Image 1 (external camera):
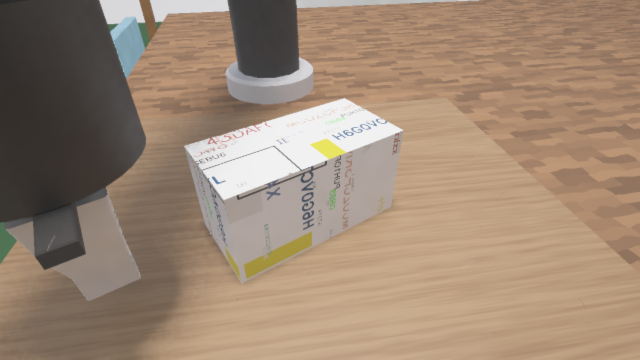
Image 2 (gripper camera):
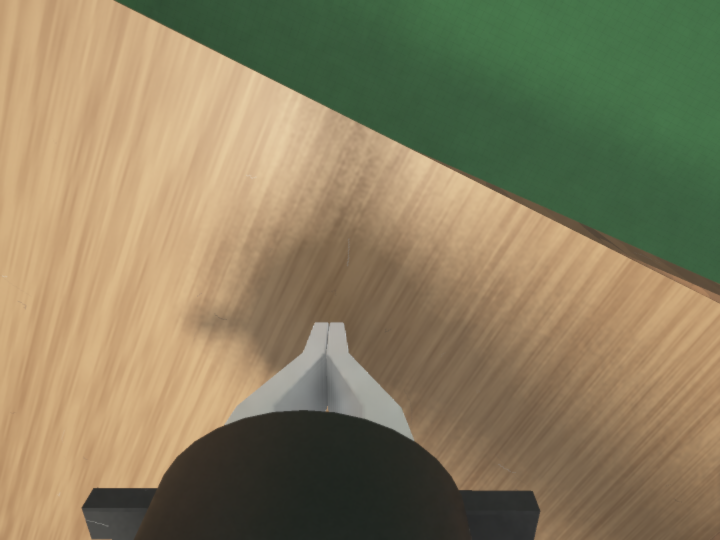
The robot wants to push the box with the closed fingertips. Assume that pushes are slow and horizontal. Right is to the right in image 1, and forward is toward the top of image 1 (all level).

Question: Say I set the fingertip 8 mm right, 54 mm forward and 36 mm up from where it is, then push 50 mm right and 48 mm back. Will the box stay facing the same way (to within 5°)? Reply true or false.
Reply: false
